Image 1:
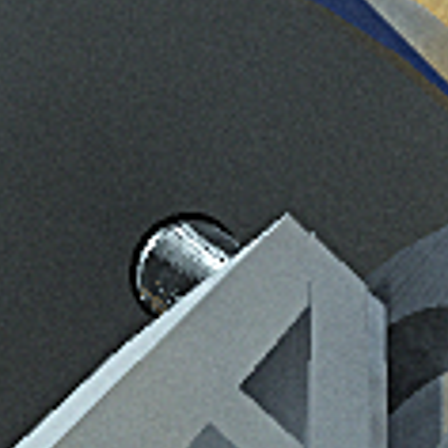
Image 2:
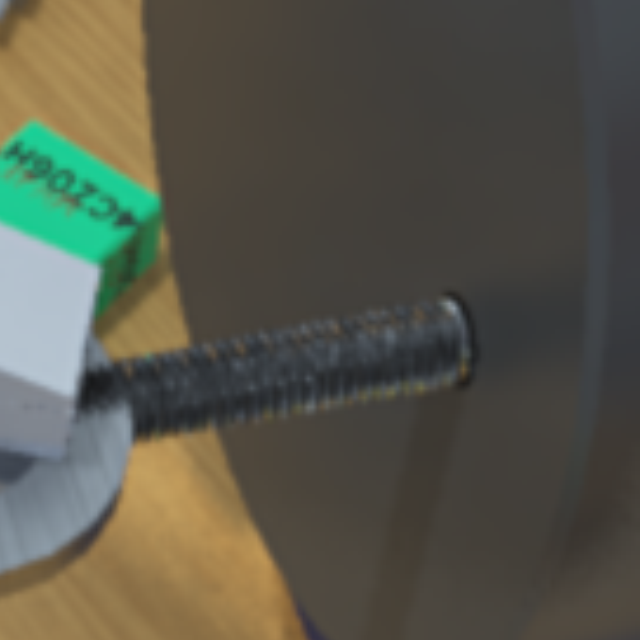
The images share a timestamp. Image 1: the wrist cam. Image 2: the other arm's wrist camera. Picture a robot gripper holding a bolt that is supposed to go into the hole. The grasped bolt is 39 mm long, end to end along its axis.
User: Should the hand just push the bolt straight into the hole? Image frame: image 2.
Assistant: Yes. It's lined up and straight, so push it straight in.

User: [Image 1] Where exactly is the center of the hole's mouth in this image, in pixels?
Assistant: (186, 269)

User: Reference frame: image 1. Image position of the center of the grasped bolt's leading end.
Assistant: (186, 270)

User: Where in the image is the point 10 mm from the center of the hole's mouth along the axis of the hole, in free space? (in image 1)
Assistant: (243, 321)

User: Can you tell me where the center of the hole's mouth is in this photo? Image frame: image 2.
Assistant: (455, 340)

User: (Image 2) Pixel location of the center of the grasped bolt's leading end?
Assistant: (452, 341)

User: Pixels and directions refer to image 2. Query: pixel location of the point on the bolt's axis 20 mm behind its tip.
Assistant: (108, 405)

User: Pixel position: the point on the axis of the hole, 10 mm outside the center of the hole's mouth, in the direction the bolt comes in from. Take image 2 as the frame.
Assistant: (284, 372)

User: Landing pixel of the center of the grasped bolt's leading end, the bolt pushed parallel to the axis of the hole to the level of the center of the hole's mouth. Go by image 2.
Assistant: (455, 340)

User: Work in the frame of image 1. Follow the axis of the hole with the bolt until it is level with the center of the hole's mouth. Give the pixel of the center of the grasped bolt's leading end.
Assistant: (186, 269)
